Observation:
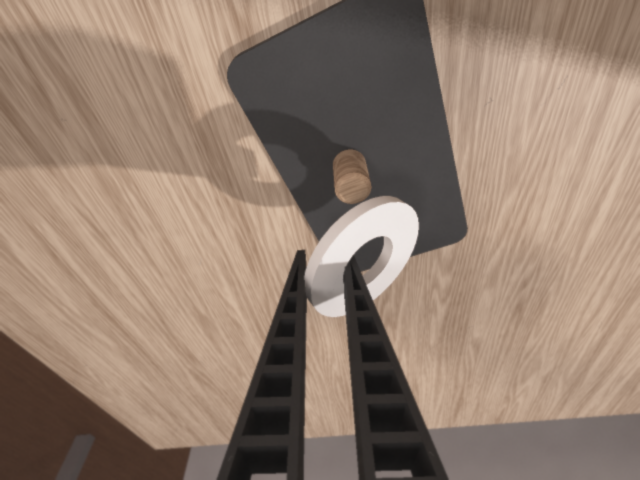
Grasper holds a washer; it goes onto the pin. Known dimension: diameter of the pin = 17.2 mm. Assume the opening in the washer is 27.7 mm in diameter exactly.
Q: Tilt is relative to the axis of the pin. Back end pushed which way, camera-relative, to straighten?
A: Toward the camera.

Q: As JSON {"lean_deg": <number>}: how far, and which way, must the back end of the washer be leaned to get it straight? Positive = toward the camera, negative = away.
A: {"lean_deg": 7.5}

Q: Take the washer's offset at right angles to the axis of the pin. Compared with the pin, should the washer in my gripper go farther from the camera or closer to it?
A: It should go closer to the camera.

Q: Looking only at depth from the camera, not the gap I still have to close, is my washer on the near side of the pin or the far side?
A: It's on the far side.

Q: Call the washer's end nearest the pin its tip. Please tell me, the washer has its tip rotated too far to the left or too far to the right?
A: Too far to the left.

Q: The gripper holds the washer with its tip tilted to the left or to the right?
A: The tip is tilted to the left.
